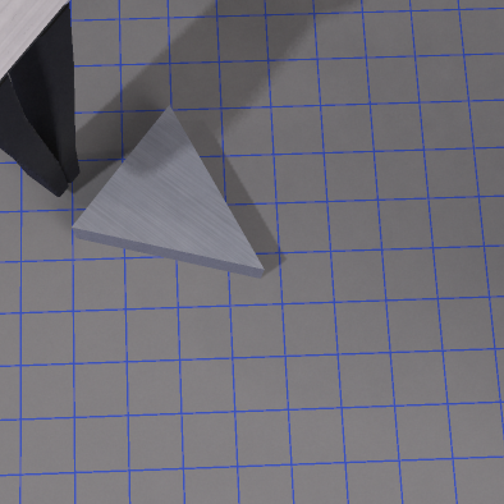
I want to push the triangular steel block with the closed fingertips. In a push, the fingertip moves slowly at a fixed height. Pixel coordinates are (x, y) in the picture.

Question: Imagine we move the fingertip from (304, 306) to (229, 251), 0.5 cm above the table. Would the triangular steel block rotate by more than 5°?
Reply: No
